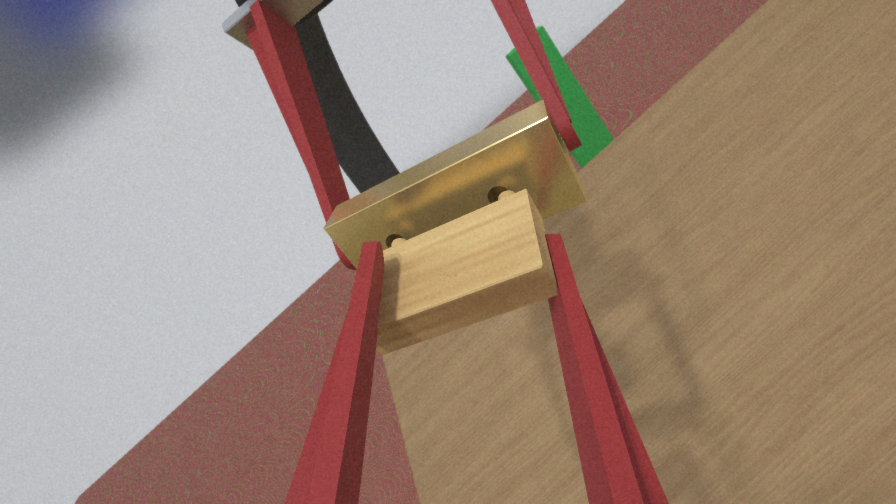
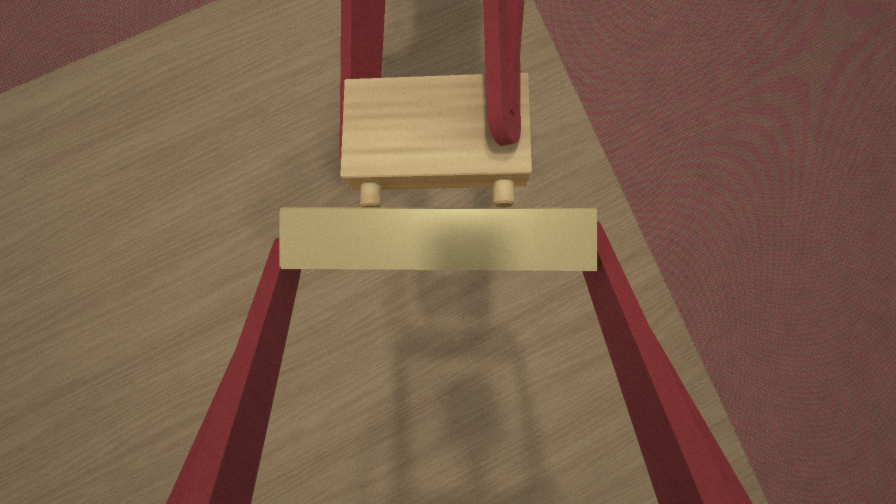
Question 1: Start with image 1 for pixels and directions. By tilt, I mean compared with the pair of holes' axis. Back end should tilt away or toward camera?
toward
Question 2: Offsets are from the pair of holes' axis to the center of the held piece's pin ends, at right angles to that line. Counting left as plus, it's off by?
-2 mm
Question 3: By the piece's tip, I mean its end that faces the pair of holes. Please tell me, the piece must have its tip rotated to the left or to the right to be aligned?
To the right.
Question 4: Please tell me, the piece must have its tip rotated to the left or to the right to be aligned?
To the right.
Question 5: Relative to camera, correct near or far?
Far
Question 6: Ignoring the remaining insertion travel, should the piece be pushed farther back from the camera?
Yes.
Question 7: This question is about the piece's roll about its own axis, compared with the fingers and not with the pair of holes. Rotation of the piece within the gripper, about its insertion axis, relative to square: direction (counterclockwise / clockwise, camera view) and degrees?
counterclockwise, 26.3°
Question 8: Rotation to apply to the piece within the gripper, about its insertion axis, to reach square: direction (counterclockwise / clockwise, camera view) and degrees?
clockwise, 26.3°
